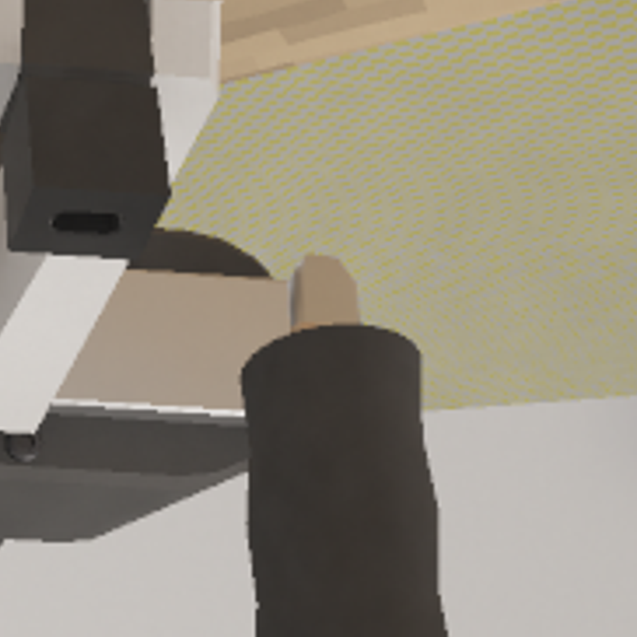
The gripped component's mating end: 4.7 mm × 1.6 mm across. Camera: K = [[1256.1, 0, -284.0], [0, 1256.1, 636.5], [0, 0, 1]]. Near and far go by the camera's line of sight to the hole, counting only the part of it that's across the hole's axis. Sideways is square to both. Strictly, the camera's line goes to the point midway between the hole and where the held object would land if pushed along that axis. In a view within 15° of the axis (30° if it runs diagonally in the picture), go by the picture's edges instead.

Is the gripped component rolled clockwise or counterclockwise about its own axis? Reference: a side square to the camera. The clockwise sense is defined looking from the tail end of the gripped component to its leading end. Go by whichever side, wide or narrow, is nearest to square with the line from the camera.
Clockwise
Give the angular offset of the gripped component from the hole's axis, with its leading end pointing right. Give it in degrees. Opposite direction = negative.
5
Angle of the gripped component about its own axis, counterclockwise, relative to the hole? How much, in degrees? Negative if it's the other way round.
2
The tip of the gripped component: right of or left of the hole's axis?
Right
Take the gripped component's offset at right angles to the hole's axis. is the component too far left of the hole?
no
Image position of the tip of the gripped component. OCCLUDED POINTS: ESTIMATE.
(320, 259)
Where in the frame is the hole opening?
(87, 224)
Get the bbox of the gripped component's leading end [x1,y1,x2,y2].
[302, 254, 338, 264]
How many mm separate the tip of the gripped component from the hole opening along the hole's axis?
4.9 mm
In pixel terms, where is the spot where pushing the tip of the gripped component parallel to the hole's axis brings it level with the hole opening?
(310, 205)
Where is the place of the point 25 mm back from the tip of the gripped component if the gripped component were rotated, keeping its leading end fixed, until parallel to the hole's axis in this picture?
(380, 576)
